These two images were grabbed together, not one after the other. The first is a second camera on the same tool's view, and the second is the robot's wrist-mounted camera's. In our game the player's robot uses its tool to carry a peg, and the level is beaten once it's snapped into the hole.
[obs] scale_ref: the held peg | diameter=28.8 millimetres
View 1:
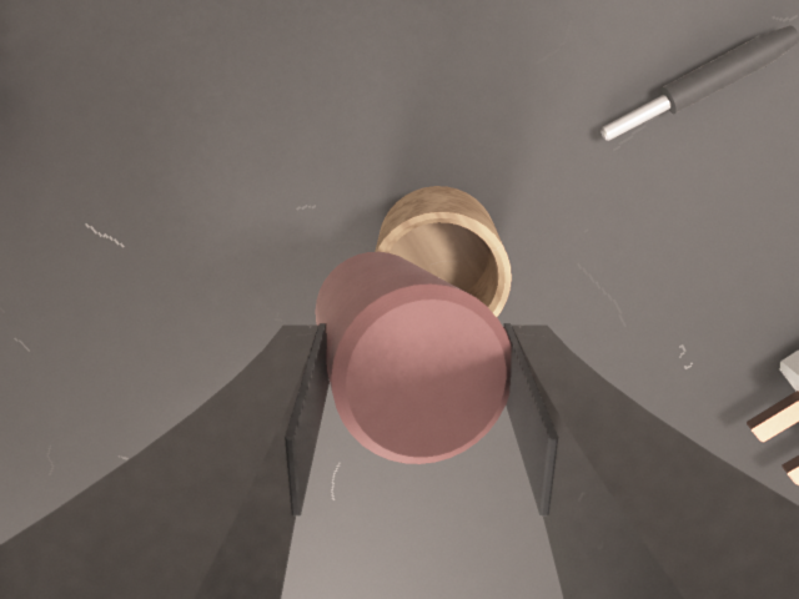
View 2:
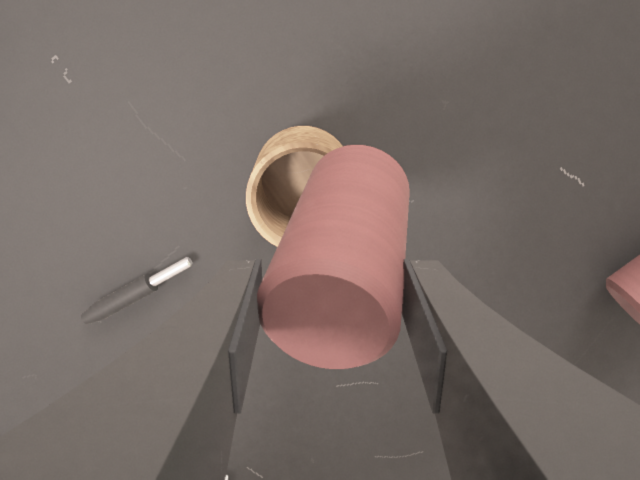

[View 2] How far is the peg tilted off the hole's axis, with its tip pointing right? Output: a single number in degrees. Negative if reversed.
+15
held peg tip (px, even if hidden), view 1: (374, 310)
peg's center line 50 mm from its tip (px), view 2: (329, 305)
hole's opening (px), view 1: (440, 281)
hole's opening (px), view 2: (303, 200)
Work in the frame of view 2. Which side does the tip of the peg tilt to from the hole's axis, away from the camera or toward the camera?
toward
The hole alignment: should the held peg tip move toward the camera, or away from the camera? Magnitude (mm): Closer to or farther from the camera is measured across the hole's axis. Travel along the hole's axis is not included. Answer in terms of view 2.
away, 2.1 mm
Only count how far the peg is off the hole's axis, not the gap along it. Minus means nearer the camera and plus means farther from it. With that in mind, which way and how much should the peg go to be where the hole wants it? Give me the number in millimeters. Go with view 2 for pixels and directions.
+2.1 mm
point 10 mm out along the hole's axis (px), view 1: (441, 296)
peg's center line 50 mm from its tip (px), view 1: (420, 369)
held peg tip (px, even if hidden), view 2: (358, 189)
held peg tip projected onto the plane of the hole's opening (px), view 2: (356, 182)
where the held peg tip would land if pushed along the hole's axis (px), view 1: (376, 299)
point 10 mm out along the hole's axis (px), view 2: (303, 210)
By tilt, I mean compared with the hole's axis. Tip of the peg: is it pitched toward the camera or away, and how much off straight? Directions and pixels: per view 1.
Away, 13°
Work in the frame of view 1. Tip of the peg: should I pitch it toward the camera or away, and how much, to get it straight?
Toward, 13°
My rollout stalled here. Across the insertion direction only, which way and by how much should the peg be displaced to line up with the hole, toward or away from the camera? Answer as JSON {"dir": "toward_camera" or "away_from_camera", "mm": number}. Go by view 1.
{"dir": "toward_camera", "mm": 6.0}
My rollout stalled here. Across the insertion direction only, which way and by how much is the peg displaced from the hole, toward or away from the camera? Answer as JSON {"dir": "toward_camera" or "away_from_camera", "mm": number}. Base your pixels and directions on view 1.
{"dir": "away_from_camera", "mm": 6.0}
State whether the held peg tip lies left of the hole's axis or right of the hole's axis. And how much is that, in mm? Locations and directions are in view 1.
left, 15.6 mm
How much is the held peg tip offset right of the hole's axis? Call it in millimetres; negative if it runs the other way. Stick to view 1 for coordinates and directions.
-15.6
